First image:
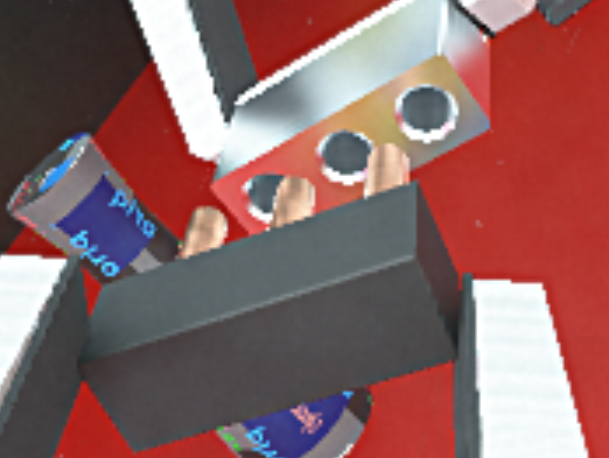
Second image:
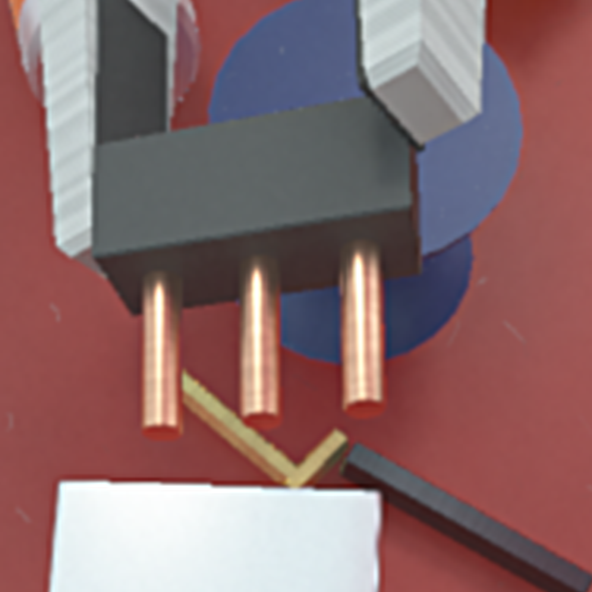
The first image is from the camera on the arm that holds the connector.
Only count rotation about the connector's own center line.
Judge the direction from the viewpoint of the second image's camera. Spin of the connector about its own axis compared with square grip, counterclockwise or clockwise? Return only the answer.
clockwise

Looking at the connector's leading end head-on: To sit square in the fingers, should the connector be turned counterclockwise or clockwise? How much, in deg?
counterclockwise, 24.0 deg

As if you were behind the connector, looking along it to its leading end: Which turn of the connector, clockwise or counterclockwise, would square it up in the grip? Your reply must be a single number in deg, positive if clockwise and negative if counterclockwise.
24.0

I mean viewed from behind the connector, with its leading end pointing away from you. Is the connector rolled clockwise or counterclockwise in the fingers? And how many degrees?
counterclockwise, 24.0 deg
